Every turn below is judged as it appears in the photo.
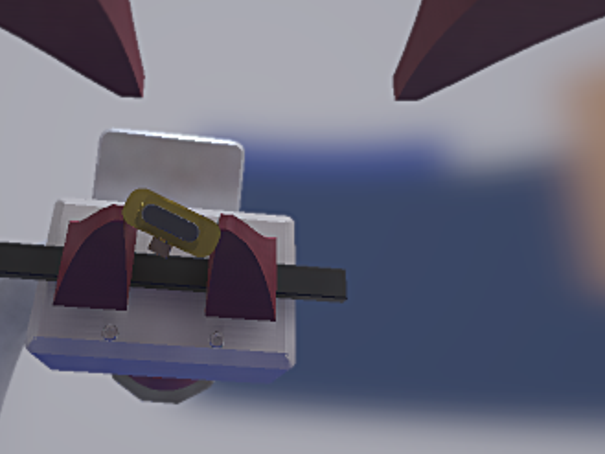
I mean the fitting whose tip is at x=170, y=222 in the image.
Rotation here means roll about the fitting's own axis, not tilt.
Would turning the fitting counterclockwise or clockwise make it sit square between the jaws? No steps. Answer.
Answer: Counterclockwise
